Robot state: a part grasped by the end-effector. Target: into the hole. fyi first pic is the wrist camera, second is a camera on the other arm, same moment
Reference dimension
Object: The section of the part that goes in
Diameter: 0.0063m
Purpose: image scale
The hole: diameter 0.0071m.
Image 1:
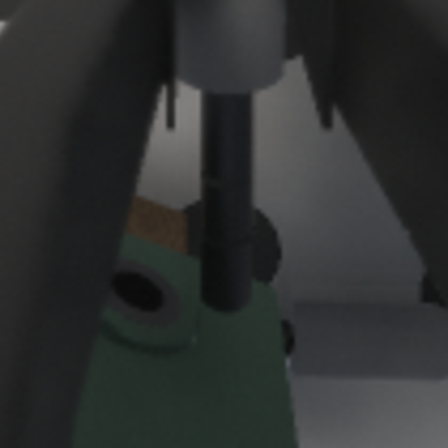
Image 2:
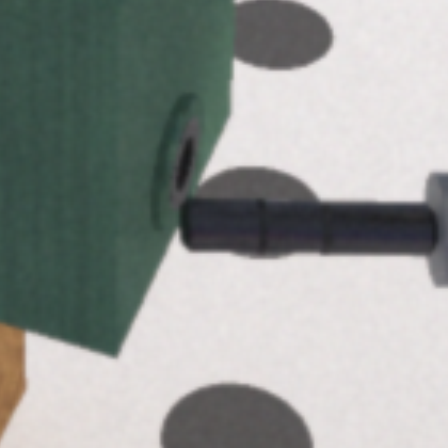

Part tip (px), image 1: (226, 302)
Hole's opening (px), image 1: (137, 291)
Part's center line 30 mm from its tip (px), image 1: (227, 69)
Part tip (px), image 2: (180, 224)
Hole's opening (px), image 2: (184, 163)
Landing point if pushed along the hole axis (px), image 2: (157, 218)
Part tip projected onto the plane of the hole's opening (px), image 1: (217, 321)
